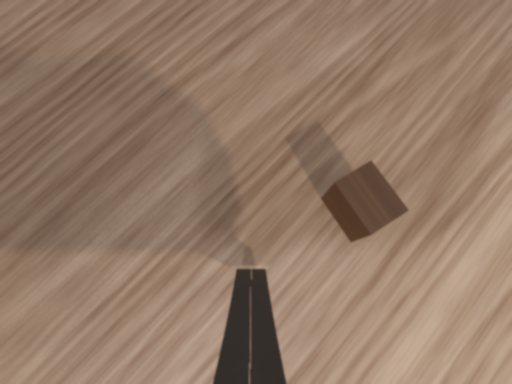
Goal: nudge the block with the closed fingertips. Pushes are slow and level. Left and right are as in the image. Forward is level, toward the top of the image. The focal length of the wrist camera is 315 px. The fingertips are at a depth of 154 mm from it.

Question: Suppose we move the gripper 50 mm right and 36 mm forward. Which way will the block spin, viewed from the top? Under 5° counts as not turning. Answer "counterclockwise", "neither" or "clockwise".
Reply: clockwise
